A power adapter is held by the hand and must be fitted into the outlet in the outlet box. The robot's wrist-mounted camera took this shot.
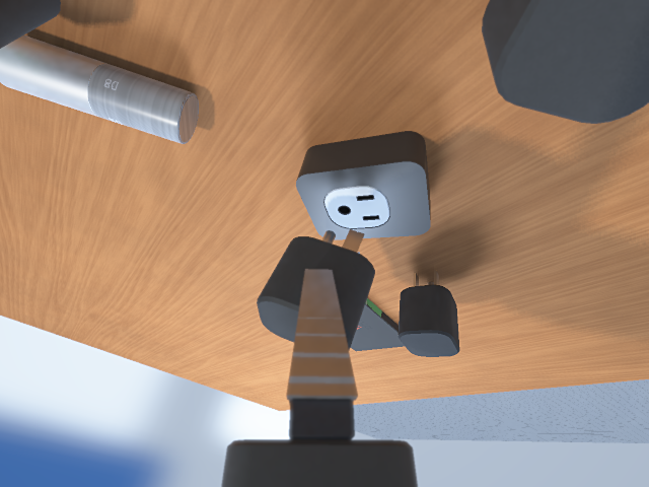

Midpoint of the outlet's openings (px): x=357, y=209
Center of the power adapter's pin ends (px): x=343, y=237
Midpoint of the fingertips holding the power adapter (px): x=316, y=300
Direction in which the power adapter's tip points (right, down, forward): [0.36, -0.72, 0.59]
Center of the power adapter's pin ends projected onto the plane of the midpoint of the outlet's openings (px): x=348, y=212
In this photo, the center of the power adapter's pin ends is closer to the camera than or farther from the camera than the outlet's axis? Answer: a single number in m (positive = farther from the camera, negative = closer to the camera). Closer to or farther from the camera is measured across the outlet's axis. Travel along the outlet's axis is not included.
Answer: 0.0028
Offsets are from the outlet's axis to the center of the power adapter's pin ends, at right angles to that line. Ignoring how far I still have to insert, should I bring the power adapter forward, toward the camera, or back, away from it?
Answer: I should bring it forward.
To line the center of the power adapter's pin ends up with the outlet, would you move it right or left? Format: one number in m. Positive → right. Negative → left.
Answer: 0.0035
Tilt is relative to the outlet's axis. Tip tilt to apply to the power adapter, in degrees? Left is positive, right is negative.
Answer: +11°
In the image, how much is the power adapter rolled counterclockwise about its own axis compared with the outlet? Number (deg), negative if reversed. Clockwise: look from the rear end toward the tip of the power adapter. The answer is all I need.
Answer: -20
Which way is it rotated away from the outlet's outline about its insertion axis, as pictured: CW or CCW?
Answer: CW
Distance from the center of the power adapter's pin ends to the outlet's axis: 0.0044 m
